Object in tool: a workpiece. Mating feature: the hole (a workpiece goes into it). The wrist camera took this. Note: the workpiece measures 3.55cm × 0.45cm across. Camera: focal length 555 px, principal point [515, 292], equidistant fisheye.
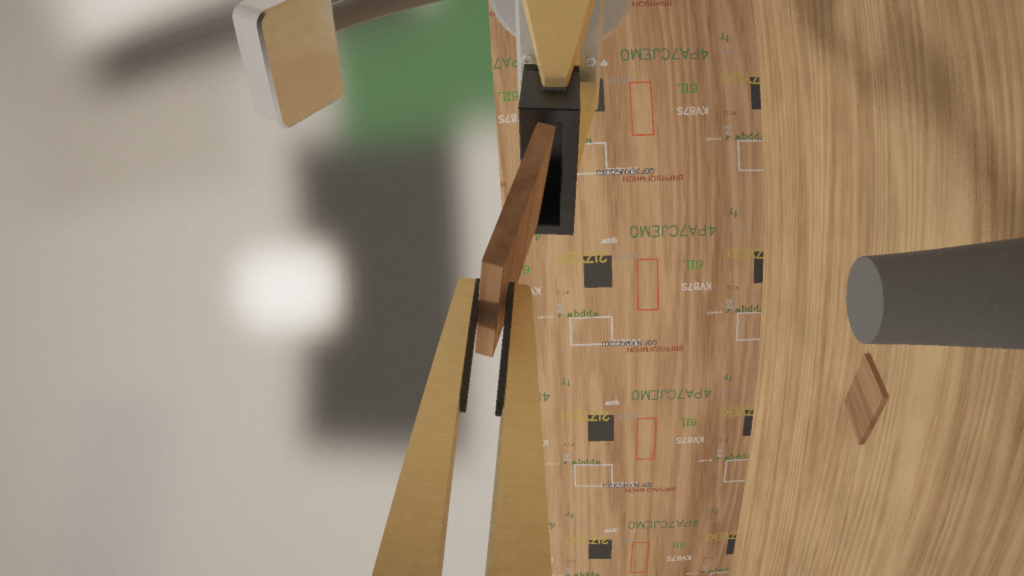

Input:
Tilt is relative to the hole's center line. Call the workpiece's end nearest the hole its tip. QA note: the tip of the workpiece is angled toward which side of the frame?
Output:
Right
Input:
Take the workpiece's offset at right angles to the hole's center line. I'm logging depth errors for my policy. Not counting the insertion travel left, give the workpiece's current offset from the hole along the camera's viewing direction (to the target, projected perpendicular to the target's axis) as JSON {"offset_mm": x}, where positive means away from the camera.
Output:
{"offset_mm": -5.4}
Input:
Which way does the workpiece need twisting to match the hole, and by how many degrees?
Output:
Counterclockwise, 8°
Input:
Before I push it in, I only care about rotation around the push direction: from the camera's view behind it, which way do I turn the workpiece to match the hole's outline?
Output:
Counterclockwise
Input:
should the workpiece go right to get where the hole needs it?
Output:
yes
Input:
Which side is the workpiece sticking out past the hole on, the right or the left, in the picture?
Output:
left
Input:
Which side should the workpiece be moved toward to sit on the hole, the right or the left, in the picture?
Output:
right
